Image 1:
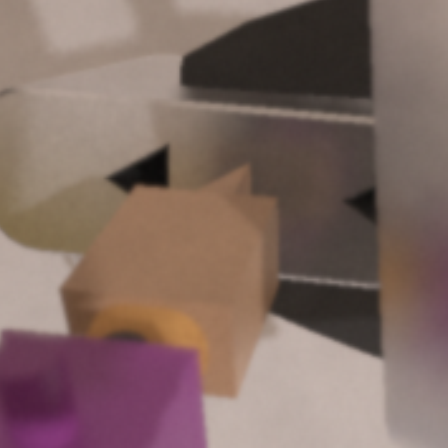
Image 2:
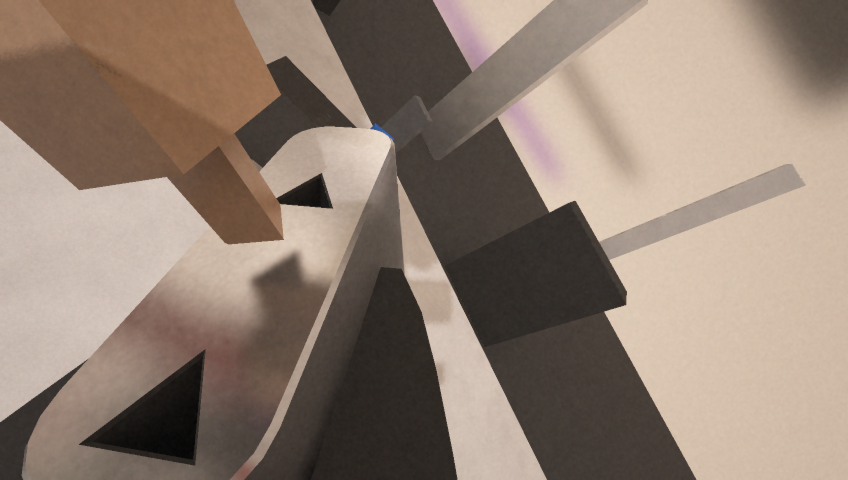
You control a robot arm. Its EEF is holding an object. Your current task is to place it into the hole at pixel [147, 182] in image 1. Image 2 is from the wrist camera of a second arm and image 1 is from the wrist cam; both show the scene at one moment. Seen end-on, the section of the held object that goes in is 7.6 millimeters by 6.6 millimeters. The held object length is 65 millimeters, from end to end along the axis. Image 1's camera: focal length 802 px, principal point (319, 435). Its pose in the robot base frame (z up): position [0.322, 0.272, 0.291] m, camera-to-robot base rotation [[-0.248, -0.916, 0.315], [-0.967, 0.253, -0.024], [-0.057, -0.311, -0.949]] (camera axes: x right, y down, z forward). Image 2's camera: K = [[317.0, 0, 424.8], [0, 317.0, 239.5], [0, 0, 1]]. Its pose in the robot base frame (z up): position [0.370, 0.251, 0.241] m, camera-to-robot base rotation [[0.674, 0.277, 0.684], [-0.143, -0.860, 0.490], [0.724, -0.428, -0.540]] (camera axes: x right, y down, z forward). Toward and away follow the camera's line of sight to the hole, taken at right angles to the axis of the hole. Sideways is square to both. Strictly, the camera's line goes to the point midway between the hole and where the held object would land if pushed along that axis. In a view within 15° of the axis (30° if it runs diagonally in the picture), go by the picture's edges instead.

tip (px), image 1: (233, 191)
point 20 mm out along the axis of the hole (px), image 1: (88, 221)
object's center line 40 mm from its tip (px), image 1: (124, 394)
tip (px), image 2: (264, 229)
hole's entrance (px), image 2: (307, 193)
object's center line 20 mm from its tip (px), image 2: (115, 27)
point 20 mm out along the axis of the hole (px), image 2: (257, 40)
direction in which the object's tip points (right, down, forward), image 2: [0.21, 0.72, 0.66]
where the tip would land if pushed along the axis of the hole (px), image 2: (275, 252)
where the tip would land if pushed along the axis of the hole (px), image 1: (240, 184)
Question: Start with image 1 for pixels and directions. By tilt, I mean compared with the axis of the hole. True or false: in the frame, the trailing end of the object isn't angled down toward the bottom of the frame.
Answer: False
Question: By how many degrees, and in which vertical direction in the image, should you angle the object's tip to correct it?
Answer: 12° down
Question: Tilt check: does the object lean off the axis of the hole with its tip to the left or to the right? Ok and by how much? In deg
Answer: right, 2 degrees
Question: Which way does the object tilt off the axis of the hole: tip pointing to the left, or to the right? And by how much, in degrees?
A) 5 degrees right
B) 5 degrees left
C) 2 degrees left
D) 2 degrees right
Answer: D
